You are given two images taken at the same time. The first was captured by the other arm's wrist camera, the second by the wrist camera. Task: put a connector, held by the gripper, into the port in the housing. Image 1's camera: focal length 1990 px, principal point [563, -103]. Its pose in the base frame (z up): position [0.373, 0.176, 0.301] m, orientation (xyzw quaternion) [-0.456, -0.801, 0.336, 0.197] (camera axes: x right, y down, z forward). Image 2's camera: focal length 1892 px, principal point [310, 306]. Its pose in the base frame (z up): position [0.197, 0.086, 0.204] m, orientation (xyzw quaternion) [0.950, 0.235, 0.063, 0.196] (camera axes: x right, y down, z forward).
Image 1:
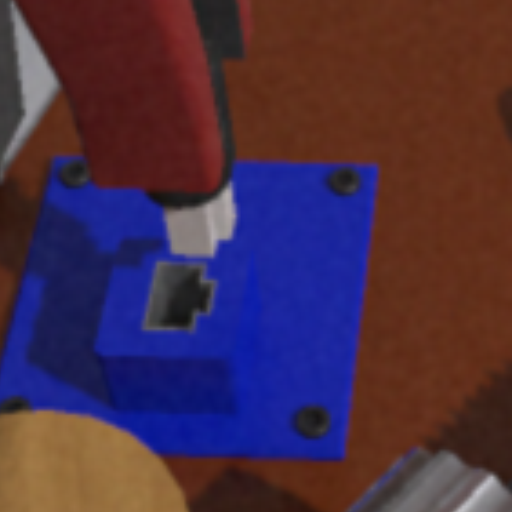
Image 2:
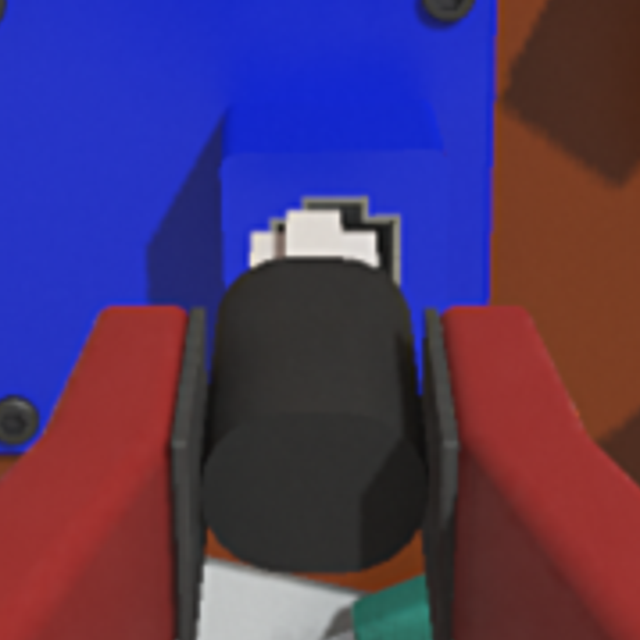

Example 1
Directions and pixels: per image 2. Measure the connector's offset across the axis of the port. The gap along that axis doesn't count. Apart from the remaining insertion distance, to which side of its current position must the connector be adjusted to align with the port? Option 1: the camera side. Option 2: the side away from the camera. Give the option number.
2
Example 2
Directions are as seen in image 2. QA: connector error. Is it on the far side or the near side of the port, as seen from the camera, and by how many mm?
Near side, 6 mm
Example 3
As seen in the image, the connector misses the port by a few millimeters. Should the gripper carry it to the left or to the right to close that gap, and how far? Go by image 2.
To the right, 2 mm
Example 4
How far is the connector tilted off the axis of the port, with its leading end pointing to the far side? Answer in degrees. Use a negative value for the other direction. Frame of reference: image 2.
0
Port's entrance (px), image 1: [175, 296]
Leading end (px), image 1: [199, 227]
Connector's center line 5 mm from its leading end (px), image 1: [196, 208]
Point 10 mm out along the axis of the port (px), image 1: [167, 261]
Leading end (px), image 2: [313, 263]
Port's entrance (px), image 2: [335, 254]
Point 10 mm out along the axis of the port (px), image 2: [339, 292]
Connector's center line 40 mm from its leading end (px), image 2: [314, 460]
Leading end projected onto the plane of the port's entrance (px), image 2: [309, 205]
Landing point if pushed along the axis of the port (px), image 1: [210, 283]
